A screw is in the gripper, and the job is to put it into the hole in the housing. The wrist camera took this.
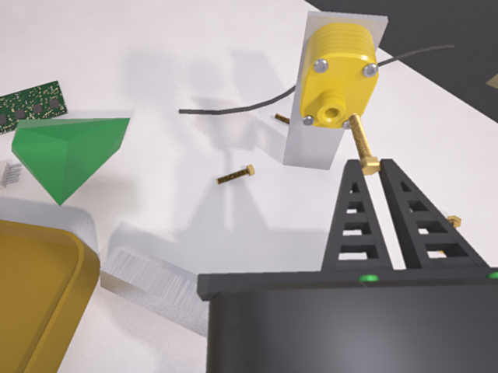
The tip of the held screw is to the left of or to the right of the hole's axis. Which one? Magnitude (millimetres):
right, 9.3 mm
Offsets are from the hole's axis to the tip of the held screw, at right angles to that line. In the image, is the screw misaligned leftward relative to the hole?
No
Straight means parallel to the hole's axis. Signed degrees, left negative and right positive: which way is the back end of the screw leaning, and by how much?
+8°
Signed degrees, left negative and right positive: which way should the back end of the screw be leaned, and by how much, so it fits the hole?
-8°
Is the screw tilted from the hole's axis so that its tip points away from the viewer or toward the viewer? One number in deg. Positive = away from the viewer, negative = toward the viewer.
-5
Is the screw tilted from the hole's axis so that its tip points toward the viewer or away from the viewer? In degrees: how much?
toward, 5°
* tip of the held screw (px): [353, 117]
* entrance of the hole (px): [331, 114]
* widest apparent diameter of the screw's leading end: 12 px
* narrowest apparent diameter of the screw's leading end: 7 px
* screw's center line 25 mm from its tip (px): [367, 163]
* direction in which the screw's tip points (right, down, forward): [-0.02, -0.85, 0.53]
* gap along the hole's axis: 2.7 mm
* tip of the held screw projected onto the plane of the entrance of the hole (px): [353, 113]
